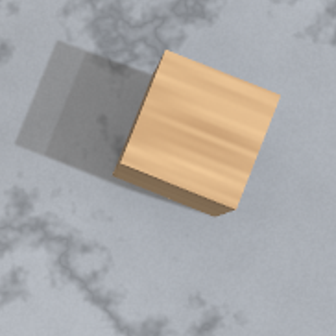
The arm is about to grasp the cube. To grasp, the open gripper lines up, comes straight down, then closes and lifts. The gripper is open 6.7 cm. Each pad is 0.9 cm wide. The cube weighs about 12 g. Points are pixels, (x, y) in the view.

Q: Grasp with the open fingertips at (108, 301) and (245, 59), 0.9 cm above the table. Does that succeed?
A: Yes.
